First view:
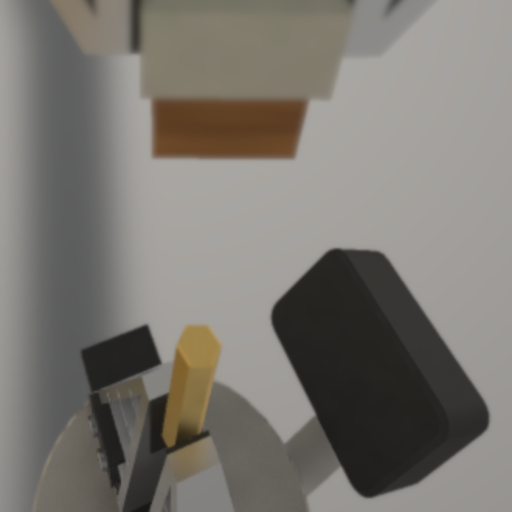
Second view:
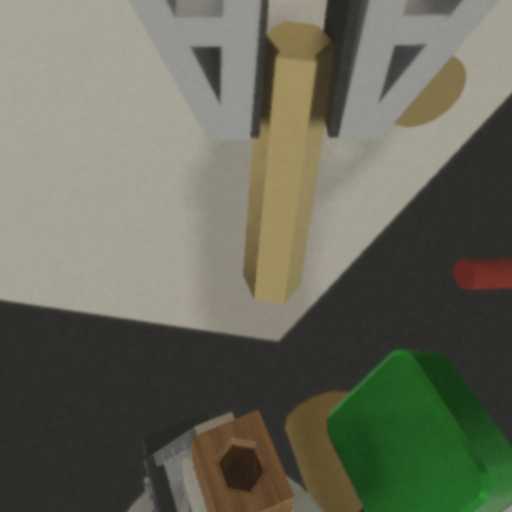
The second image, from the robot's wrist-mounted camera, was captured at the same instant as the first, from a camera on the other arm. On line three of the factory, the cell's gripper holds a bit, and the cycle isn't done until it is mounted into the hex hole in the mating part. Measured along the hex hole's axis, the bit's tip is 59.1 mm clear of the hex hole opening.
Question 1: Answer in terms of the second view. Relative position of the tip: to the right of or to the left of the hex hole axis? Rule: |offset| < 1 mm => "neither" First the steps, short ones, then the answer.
Tip at (271, 282), hex hole at (241, 465)
Gap along the axis ≈ 59.1 mm
Pushed straight in, it lands at (250, 472)
Its miss has a component of 10.2 px right
Scale that way ≈ 5.42 px/mm
Offset = 10.2 / 5.42 = 1.9 mm
=> right

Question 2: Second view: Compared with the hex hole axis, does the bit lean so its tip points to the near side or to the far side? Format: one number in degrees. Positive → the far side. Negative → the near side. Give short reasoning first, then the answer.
If it were straight, the bit would be seen about 34° from end-on
It's seen about 36° from end-on
Its back end leans 36 - 34 = 2° to the far side, so its tip points to the near side
=> -2
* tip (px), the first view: (199, 344)
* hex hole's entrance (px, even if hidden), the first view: (217, 107)
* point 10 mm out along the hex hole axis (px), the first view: (211, 159)
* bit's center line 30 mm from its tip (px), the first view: (184, 417)
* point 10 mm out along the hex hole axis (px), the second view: (243, 440)
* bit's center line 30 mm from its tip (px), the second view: (290, 109)
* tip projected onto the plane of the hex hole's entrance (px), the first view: (233, 115)

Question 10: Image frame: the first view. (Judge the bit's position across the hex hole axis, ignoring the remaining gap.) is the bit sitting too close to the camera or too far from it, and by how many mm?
too close to the camera, 0.8 mm

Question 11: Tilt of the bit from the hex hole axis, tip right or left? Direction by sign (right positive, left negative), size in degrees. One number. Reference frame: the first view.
1

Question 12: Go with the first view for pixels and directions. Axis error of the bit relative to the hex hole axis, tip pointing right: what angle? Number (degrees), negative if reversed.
1
